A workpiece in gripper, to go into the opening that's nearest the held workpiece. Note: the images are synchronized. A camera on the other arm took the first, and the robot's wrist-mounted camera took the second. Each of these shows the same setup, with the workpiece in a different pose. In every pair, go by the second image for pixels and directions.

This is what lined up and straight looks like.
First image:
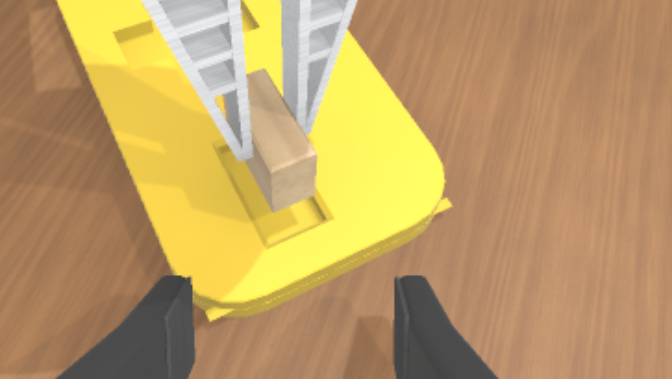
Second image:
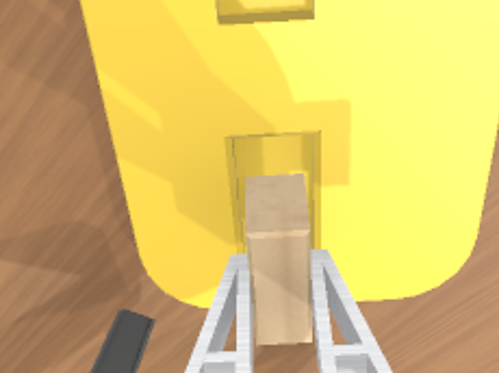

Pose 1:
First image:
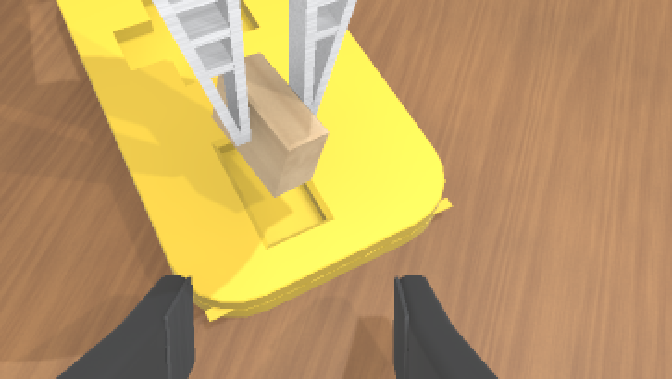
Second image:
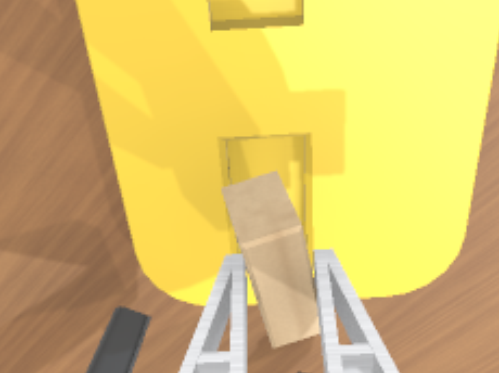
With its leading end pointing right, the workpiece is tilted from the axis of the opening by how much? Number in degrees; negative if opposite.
-12
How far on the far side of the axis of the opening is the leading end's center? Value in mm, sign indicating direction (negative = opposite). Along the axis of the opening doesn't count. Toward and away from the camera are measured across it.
-2
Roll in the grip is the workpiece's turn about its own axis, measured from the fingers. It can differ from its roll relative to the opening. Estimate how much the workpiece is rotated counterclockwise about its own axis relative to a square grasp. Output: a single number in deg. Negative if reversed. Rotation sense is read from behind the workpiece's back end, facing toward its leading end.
+9
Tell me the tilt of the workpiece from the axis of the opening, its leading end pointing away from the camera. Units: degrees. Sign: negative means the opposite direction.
0
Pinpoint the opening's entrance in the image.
[269, 208]
